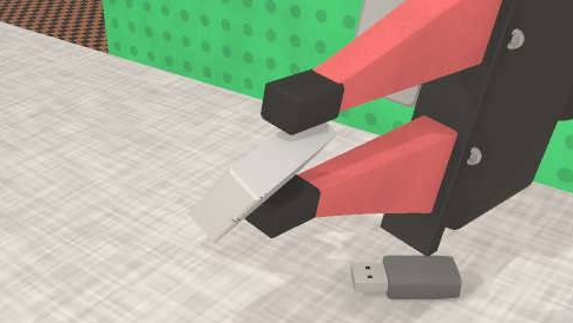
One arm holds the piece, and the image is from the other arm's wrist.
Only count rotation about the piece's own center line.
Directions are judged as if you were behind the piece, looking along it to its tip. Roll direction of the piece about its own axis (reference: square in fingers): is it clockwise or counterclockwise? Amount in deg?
29° counterclockwise
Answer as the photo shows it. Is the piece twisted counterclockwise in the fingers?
No
